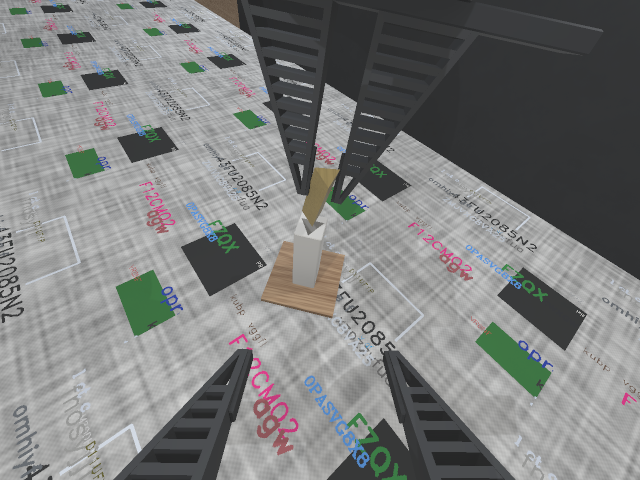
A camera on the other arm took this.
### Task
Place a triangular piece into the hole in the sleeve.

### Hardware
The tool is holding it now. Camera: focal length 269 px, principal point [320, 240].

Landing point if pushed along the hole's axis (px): [310, 224]
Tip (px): [311, 216]
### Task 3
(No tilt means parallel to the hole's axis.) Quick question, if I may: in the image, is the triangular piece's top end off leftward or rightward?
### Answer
It is off 7° rightward.
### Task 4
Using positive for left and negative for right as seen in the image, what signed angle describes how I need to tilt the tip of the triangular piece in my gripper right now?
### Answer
-7°
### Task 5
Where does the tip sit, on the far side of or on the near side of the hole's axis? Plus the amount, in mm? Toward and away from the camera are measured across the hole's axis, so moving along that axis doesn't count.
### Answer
Far side, 0.4 mm
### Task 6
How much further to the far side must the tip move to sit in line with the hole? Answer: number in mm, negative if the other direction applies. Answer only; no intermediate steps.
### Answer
-0.4
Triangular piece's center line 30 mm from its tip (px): [323, 187]
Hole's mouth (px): [311, 225]
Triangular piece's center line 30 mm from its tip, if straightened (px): [316, 171]
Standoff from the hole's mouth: 7.1 mm
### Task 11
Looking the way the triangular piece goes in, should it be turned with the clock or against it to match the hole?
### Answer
With it
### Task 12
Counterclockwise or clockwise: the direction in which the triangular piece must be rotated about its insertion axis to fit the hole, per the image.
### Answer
clockwise
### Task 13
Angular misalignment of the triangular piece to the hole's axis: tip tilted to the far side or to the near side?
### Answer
Far side
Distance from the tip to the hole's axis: 0.4 mm
